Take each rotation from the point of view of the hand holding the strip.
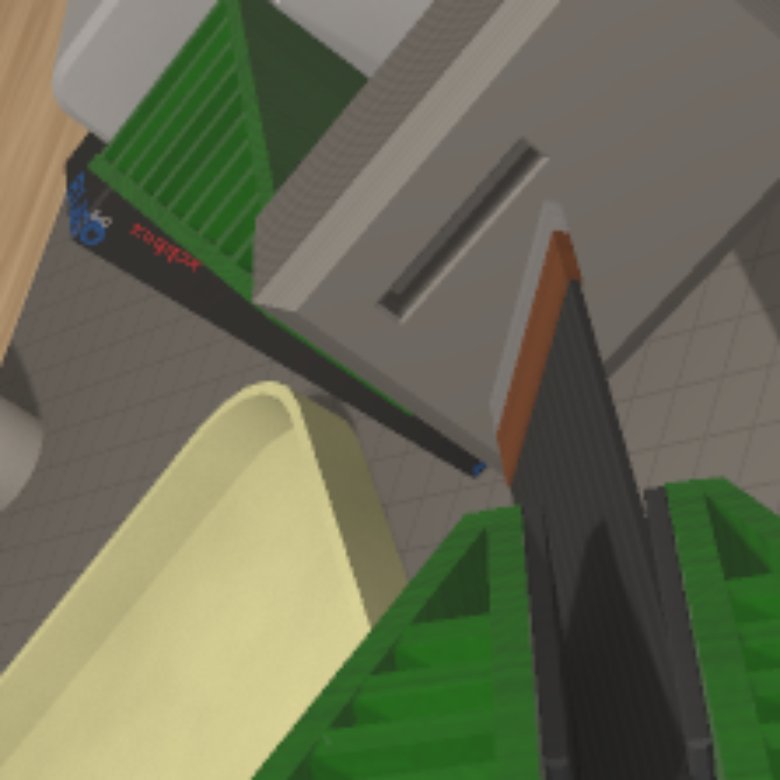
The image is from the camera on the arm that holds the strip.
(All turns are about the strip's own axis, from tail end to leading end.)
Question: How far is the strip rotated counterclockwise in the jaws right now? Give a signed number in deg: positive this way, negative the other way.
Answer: -21.4

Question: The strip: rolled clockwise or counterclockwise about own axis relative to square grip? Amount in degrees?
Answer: Clockwise, 21.4 degrees
